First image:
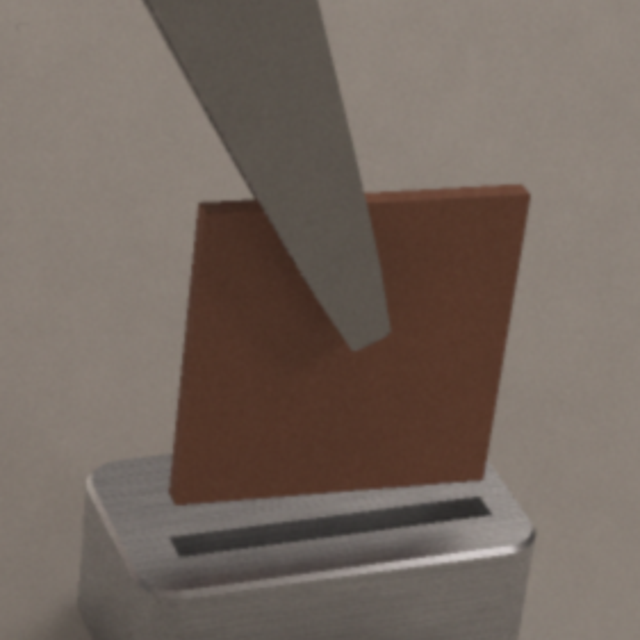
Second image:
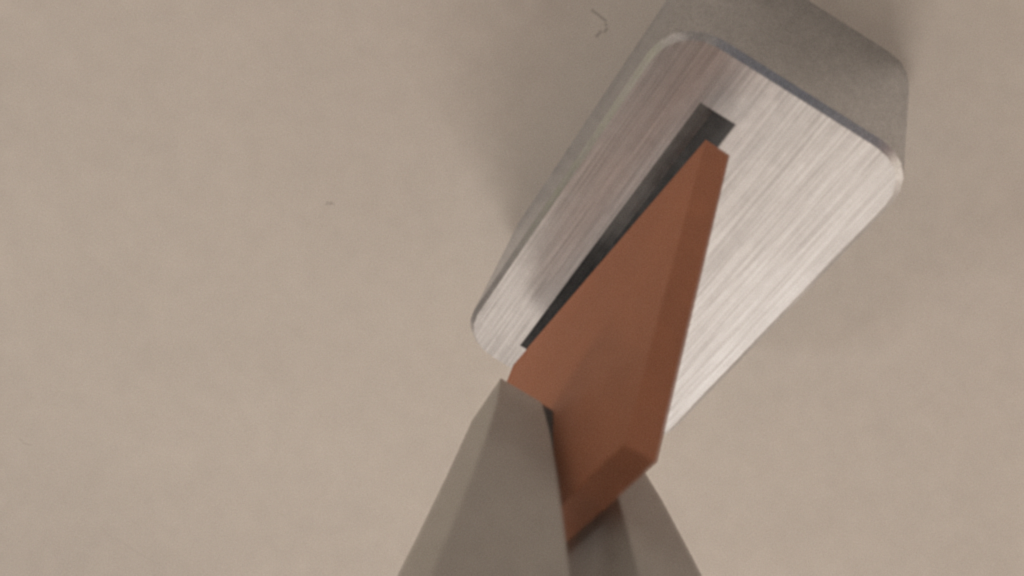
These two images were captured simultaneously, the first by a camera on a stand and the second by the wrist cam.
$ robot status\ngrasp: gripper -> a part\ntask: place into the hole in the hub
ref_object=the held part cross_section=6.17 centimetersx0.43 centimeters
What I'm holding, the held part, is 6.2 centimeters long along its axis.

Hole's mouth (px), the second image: (616, 246)

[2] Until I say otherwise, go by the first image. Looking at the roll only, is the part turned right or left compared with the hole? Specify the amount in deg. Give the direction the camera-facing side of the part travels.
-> 2 deg left

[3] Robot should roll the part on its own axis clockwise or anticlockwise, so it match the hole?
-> anticlockwise
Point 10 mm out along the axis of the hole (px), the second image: (603, 280)
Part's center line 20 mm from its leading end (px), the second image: (583, 351)
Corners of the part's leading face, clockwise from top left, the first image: (168, 494), (475, 469), (483, 481), (174, 506)
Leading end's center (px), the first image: (327, 487)
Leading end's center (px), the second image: (610, 270)

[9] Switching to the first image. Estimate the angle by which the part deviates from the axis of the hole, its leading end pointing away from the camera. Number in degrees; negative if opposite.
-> -3
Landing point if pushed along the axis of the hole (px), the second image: (622, 238)
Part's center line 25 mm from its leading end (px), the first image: (342, 374)
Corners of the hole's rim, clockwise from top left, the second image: (700, 102), (736, 124), (549, 363), (519, 345)
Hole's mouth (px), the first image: (332, 526)

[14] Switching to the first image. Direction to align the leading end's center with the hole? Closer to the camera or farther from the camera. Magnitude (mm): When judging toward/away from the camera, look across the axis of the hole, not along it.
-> 0.9 mm farther

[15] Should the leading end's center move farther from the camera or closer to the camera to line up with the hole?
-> Farther
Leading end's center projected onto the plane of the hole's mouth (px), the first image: (322, 527)
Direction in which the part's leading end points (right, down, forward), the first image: [-0.06, 0.86, 0.51]
